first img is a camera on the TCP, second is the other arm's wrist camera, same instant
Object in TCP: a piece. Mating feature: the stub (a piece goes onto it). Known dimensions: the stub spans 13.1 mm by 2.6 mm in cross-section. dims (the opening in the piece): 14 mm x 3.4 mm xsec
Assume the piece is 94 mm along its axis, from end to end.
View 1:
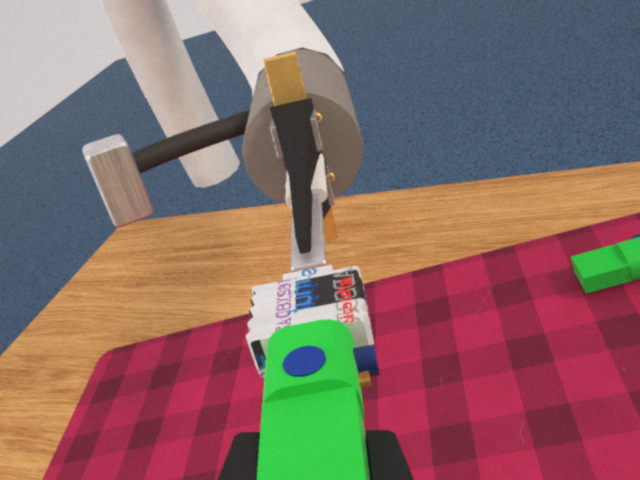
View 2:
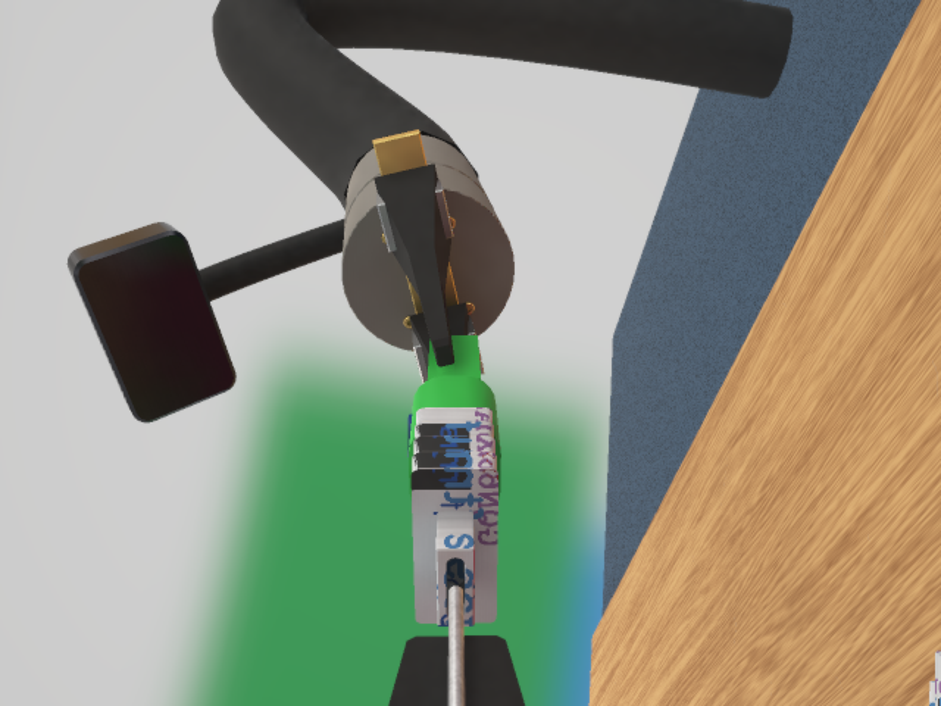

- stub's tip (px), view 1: (308, 267)
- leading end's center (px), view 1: (309, 277)
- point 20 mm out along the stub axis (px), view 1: (310, 298)
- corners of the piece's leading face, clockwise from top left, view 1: (282, 274), (331, 264), (335, 280), (287, 290)
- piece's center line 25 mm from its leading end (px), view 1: (310, 319)
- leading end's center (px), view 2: (455, 589)
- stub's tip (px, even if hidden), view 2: (455, 614)
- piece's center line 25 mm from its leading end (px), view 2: (455, 512)
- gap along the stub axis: 6.8 mm
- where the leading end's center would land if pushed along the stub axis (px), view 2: (455, 614)
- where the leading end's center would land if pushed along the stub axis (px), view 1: (309, 267)

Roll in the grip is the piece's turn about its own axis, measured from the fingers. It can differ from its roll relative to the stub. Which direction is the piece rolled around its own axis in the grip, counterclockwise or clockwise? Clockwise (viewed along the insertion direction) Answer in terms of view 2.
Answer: counterclockwise
